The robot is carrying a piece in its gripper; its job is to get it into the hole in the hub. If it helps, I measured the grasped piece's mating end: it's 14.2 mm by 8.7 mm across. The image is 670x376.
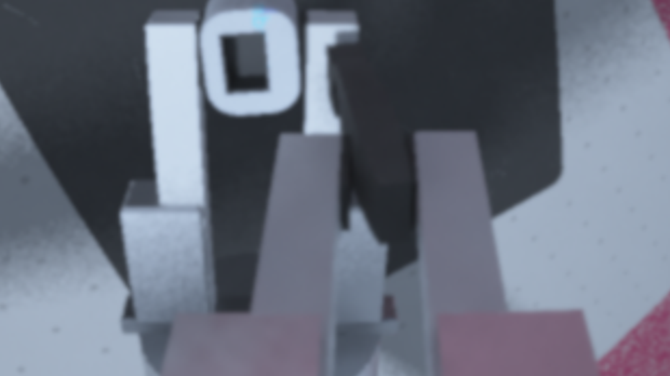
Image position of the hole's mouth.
(245, 63)

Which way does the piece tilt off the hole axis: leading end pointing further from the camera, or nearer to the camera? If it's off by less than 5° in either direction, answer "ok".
ok

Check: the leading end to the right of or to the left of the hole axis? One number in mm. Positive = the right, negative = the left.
24

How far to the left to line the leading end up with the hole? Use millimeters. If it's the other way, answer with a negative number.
24

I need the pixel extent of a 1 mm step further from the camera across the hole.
3.6

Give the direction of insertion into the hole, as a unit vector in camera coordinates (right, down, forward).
[-0.09, -0.58, 0.81]

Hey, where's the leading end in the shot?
(343, 67)

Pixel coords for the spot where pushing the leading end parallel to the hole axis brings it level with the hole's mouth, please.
(343, 64)

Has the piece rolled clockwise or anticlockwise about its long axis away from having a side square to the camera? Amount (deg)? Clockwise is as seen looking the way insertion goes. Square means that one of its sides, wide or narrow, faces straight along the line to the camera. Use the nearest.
15.2° clockwise

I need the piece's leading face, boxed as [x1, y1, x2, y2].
[325, 41, 360, 92]

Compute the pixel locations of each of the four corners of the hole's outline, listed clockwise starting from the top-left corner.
(220, 36), (263, 33), (268, 90), (227, 93)

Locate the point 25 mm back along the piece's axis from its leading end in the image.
(361, 119)

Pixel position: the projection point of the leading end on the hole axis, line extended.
(244, 66)

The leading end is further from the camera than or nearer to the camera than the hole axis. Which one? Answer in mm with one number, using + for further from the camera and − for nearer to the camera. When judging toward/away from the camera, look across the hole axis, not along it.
1
